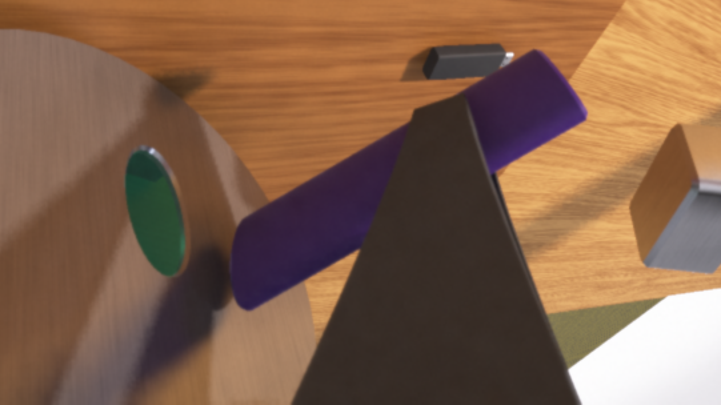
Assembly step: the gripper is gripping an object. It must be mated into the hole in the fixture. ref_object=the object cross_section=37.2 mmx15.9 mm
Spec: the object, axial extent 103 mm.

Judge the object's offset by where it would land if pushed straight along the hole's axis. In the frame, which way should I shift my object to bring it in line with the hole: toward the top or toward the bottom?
top
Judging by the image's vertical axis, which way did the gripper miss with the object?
Down
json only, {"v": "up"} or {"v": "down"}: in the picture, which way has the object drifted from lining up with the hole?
{"v": "down"}
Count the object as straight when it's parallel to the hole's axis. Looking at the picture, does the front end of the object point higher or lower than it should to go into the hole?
higher
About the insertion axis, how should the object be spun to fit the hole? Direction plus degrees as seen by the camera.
CCW 29°
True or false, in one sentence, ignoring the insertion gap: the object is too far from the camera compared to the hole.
True, it is too far from the camera.
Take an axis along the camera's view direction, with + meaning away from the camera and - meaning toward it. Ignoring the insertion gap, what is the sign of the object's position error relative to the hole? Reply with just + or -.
+
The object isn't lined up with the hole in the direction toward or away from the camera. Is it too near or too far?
Too far
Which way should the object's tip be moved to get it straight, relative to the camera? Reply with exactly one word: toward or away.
away
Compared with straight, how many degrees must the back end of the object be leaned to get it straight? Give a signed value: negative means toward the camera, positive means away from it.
-5°
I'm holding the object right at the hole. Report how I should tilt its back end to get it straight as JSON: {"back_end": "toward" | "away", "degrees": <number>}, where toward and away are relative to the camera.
{"back_end": "toward", "degrees": 5}
